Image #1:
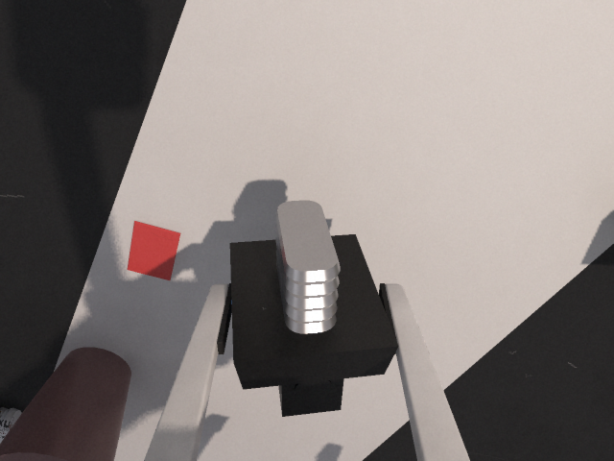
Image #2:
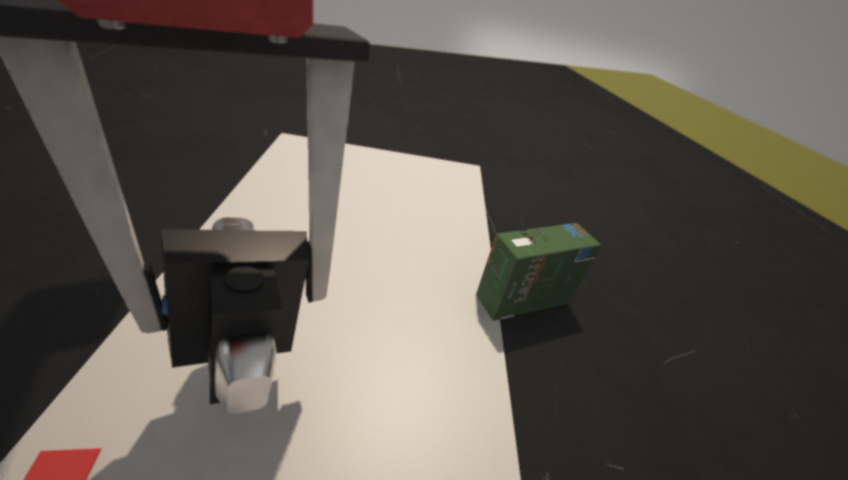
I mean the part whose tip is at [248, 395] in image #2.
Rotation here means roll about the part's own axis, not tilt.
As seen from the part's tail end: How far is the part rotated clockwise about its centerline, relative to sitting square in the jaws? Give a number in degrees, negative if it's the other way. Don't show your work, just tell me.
-8

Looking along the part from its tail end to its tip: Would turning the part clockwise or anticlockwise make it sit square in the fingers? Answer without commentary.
clockwise
